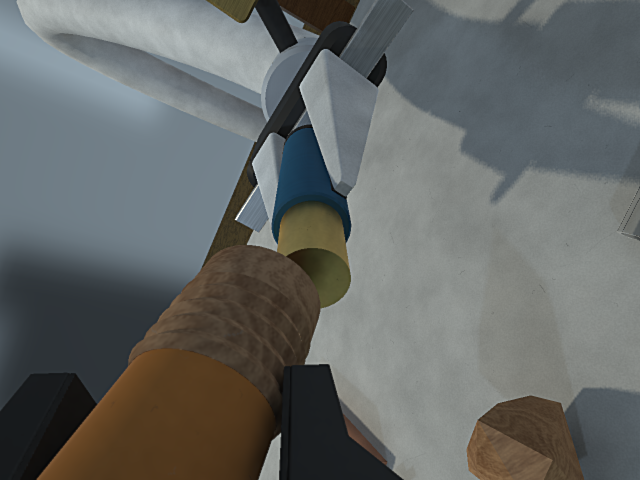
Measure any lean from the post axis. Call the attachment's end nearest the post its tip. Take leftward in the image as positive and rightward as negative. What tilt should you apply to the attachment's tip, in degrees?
14°
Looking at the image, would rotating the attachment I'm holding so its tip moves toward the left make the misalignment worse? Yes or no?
No
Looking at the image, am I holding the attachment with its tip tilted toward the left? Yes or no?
No
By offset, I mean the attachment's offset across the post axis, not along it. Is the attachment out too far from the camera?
Yes
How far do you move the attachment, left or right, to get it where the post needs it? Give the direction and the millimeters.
11 mm right
